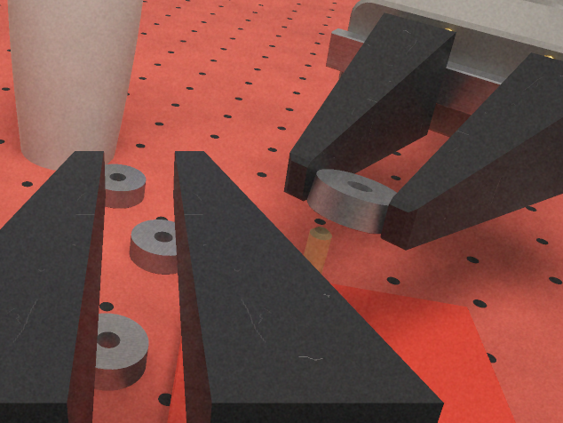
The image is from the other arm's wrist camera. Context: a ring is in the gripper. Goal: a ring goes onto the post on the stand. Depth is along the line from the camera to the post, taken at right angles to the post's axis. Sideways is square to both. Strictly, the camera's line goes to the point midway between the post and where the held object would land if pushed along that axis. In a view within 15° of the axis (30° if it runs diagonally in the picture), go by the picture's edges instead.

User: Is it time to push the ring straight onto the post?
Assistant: Not yet. Tilt the ring's top 5 deg left and 11 deg toward the camera, pivoting on its leading end. Move the ring 6 mm left and 7 mm away from the camera. Then slide it straight on.
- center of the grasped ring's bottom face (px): (349, 214)
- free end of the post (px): (321, 230)
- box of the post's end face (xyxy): [314, 226, 328, 234]
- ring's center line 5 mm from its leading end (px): (355, 198)
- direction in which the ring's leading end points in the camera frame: [-0.23, 0.91, 0.35]
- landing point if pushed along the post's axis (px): (339, 246)
